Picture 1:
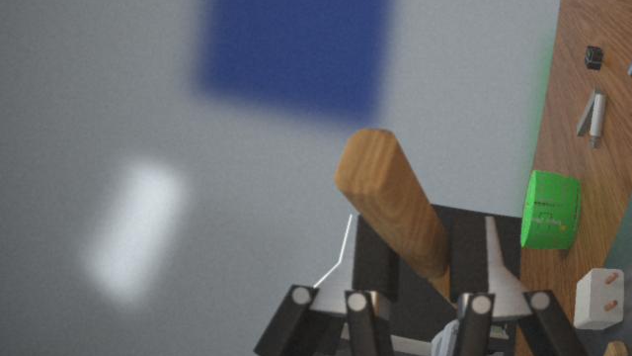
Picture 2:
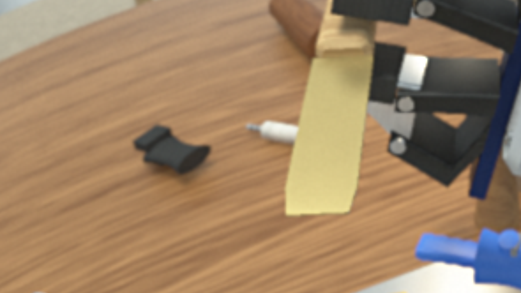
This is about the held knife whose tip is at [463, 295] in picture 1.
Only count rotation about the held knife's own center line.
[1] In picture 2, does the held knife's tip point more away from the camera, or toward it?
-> toward
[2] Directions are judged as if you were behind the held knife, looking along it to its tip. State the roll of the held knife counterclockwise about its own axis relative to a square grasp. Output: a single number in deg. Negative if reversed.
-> -12
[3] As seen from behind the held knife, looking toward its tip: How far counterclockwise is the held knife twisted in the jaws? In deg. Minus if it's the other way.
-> -12
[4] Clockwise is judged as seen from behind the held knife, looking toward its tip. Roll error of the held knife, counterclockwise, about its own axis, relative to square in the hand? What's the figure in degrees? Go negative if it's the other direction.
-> -12
